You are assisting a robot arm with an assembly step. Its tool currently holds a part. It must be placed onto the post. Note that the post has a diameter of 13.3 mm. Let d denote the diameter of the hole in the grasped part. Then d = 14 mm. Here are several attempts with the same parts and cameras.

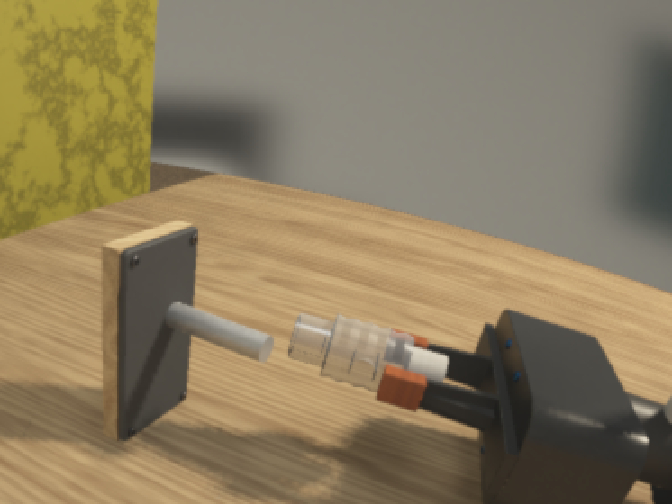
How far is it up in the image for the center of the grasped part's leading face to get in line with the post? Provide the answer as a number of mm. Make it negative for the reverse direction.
-11.0

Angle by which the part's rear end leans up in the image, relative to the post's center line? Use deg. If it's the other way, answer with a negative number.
4

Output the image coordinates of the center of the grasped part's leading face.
(294, 335)

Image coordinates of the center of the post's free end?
(266, 349)

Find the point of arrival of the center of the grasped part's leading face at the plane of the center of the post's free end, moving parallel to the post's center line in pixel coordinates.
(289, 333)

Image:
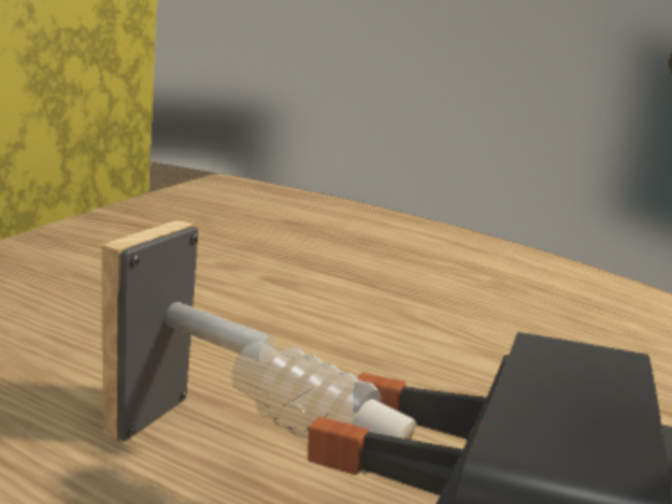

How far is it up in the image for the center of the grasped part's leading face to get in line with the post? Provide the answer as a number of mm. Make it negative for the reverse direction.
9.7

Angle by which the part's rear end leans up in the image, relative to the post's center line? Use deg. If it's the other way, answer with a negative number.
-5

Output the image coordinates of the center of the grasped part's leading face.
(248, 365)

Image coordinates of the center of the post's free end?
(266, 349)

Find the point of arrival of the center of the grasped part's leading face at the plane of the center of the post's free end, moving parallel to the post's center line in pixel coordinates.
(243, 363)

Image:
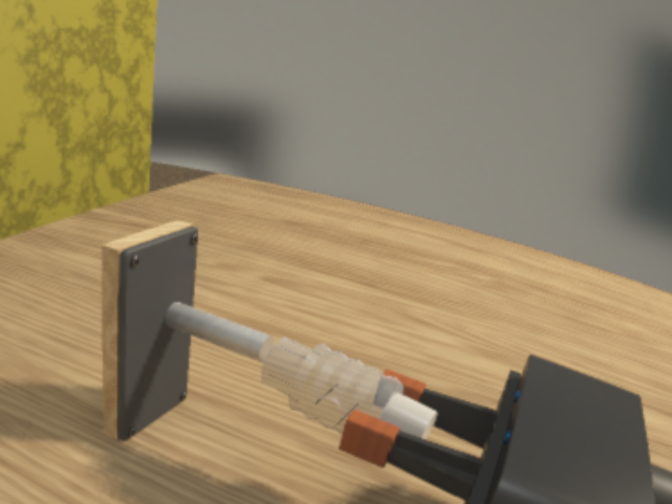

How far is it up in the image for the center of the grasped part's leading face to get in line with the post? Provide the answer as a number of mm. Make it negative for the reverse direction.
3.4

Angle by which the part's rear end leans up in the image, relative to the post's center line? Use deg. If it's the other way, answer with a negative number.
-5

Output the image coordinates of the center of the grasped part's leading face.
(275, 360)

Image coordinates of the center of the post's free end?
(266, 349)

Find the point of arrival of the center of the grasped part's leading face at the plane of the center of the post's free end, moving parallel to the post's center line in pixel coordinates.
(261, 355)

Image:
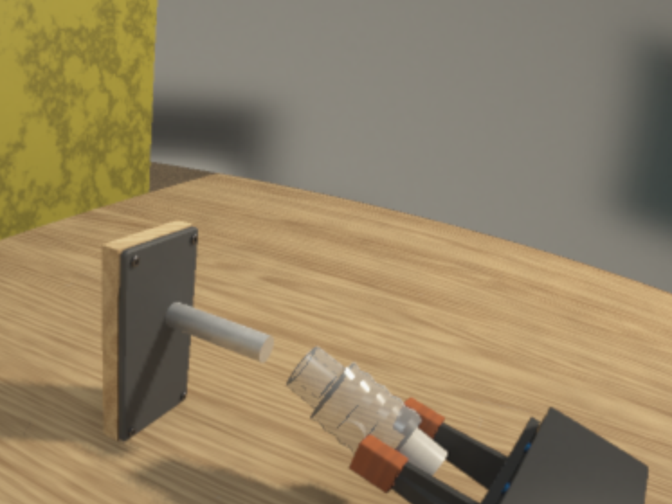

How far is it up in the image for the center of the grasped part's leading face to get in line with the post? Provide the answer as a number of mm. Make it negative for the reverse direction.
1.4

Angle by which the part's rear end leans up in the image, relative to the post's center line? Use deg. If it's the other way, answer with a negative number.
-17

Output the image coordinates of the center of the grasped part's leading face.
(301, 366)

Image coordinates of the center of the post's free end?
(266, 349)

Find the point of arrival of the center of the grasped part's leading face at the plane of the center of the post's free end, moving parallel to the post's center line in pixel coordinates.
(266, 352)

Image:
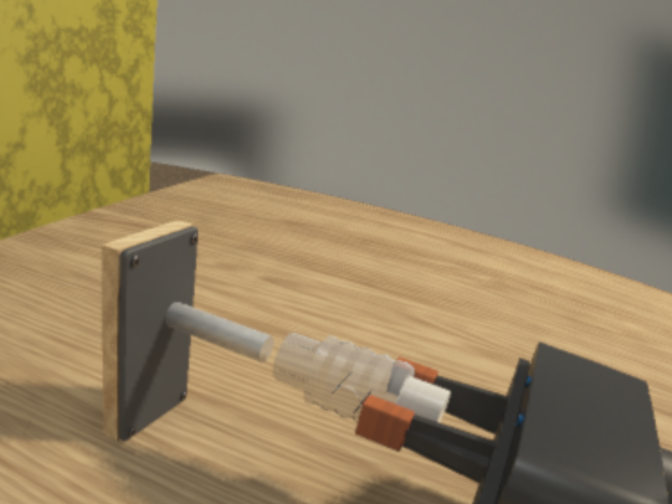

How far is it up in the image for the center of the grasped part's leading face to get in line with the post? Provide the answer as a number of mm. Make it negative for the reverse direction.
0.0

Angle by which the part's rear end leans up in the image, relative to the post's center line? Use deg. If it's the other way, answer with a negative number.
0

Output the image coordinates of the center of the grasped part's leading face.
(285, 356)

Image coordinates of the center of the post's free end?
(266, 349)

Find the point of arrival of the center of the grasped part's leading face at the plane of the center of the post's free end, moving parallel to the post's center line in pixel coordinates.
(266, 349)

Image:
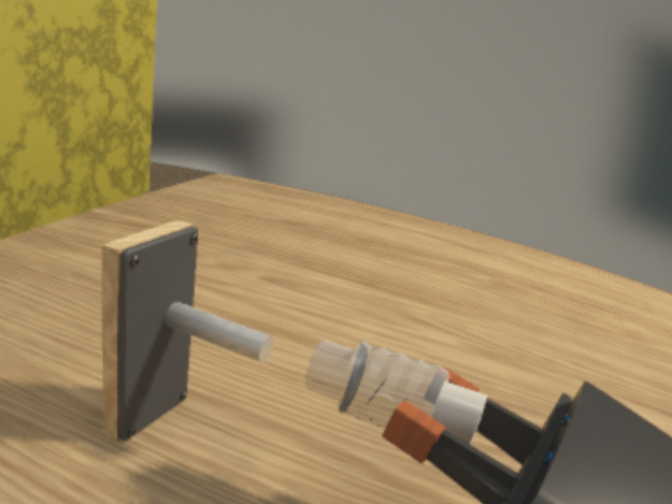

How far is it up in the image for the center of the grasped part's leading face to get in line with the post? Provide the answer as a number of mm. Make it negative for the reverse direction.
-1.3

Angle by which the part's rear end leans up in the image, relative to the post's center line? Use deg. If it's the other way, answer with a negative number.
2

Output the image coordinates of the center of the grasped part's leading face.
(316, 365)

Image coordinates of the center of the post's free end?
(266, 349)

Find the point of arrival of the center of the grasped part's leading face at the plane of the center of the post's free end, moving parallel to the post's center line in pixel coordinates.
(266, 346)

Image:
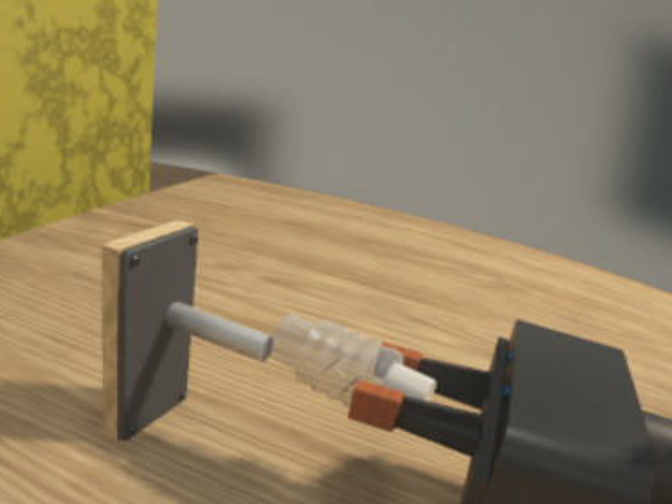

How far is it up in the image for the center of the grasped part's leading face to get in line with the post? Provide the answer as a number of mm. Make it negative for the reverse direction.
-7.9

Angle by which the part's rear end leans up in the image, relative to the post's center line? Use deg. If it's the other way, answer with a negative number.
-4

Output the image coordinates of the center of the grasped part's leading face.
(281, 337)

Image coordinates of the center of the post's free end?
(266, 349)

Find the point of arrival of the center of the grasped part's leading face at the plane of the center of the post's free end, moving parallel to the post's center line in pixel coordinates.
(279, 336)

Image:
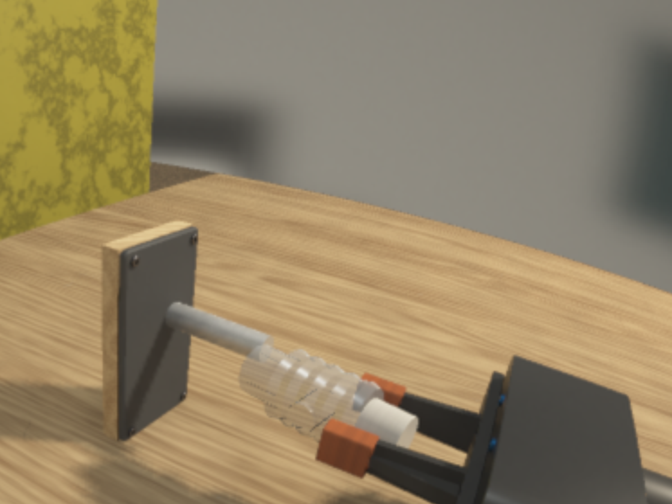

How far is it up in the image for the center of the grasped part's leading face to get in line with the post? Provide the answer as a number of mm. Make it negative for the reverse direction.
9.8

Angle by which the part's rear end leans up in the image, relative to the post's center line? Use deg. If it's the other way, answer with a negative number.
-4

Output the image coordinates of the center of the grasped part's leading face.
(255, 368)

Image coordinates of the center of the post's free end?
(266, 349)

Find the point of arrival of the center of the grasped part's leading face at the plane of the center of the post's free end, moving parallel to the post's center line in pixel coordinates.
(251, 366)
